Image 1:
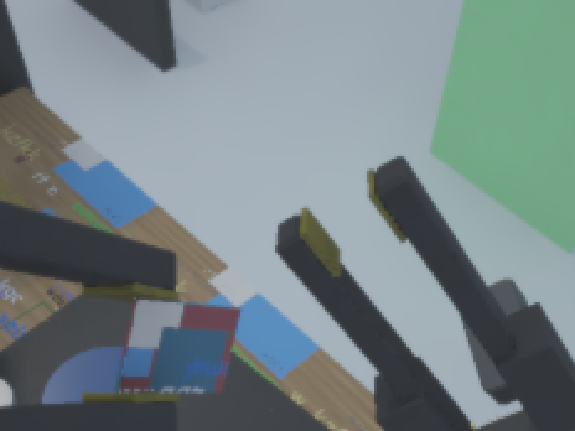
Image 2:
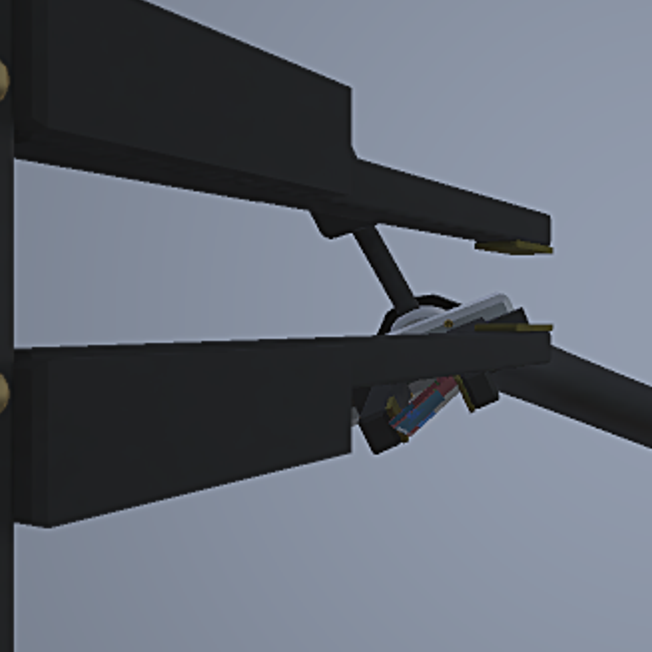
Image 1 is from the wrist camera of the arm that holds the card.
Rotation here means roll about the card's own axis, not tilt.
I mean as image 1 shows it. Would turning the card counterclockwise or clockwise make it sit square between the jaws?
Counterclockwise

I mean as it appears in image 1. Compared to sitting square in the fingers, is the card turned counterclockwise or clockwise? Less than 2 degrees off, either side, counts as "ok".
Clockwise

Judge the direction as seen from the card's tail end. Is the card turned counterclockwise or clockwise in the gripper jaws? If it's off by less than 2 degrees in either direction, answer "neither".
Clockwise

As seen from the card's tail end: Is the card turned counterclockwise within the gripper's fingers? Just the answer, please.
No
